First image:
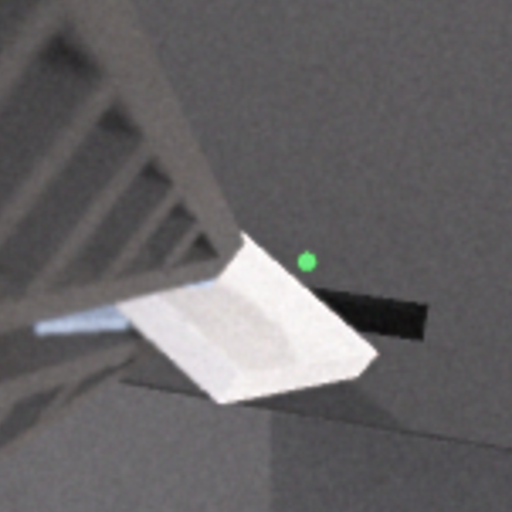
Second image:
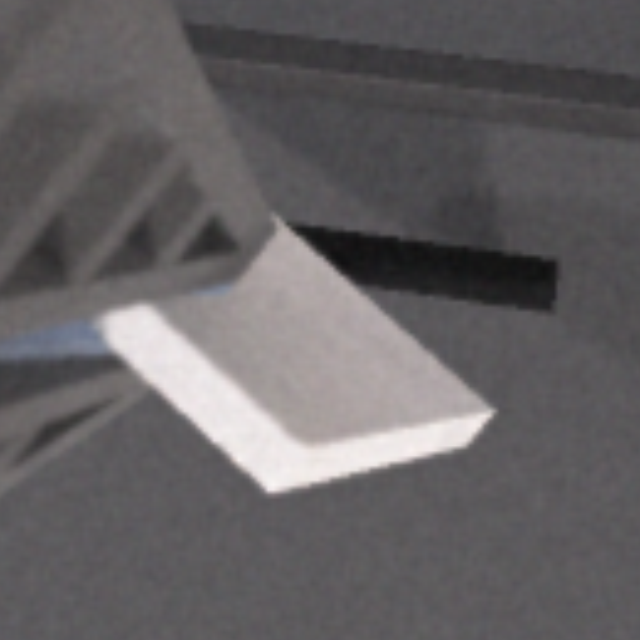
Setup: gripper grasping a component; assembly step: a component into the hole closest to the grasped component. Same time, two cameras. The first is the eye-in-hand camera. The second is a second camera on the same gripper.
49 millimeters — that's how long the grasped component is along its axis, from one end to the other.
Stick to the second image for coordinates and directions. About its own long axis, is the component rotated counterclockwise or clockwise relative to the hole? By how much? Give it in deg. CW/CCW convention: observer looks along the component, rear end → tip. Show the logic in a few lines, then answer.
Across its tip, its midline runs from (323, 317) to (351, 283)
Matched to the hole, that would run from (334, 322) to (340, 277)
So it's rolled about 32° clockwise
=> 32 deg clockwise

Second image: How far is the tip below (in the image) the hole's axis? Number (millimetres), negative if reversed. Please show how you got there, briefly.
Tip at (337, 300), hole at (369, 260)
Gap along the axis ≈ 11.3 mm
Pushed straight in, it lands at (368, 284)
Its miss has a component of 23.7 px down in the image
Scale that way ≈ 12.37 px/mm
Offset = 23.7 / 12.37 = 1.9 mm
=> 1.9

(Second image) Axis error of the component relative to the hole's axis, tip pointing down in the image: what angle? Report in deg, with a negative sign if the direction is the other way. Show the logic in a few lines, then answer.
Tip at (337, 300)
30 mm back along its center line: (209, 301)
If it were straight, that would be at (233, 351)
The difference has a component of 48.6 px up in the image
At about 15.17 px/mm, that's 48.6 / 15.17 = 3.2 mm
Its rear end leans asin(3.2 / 30) = 6° that way, so its tip points down in the image
=> 6

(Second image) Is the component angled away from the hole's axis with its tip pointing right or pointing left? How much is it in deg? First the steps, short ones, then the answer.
Tip at (337, 300)
30 mm back along its center line: (209, 301)
If it were straight, that would be at (233, 351)
The difference has a component of 25.2 px left
At about 14.74 px/mm, that's 25.2 / 14.74 = 1.7 mm
Its rear end leans asin(1.7 / 30) = 3° that way, so its tip points right
=> 3 deg right
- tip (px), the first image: (269, 276)
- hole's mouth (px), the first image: (300, 303)
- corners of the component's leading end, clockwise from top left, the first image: (184, 180), (378, 352), (358, 376), (165, 203)
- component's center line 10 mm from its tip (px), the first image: (242, 276)
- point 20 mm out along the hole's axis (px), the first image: (240, 285)
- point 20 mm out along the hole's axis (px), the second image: (310, 287)
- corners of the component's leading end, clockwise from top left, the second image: (212, 159), (495, 411), (466, 445), (184, 193)
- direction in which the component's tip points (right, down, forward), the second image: [0.32, 0.00, 0.95]
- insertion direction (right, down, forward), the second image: [0.27, -0.11, 0.96]
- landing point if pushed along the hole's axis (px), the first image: (302, 287)
